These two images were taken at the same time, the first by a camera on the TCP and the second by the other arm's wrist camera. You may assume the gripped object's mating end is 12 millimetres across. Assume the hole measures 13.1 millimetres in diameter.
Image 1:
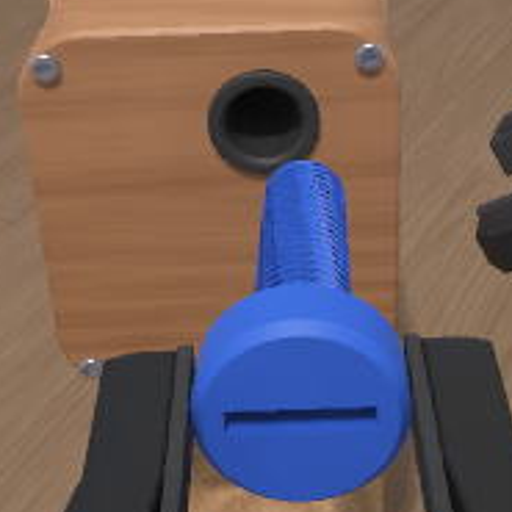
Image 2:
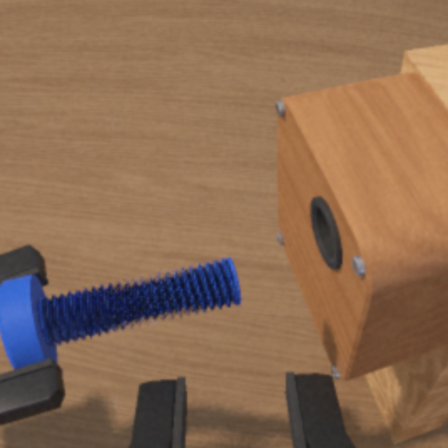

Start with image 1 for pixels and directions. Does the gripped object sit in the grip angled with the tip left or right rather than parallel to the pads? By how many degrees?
Right, 2 deg
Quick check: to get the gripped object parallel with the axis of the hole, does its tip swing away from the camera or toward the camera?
Toward
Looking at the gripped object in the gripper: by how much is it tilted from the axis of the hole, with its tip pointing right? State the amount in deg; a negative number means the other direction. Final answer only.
2
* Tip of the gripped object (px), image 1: (304, 195)
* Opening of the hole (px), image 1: (264, 125)
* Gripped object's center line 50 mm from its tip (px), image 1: (301, 398)
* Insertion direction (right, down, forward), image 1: [-0.07, -0.47, 0.88]
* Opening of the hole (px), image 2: (322, 234)
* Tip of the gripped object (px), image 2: (235, 280)
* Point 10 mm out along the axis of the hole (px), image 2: (284, 244)
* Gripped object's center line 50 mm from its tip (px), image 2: (26, 326)
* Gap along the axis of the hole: 24.1 mm
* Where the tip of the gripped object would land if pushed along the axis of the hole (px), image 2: (331, 253)
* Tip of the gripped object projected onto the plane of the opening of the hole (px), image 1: (300, 123)
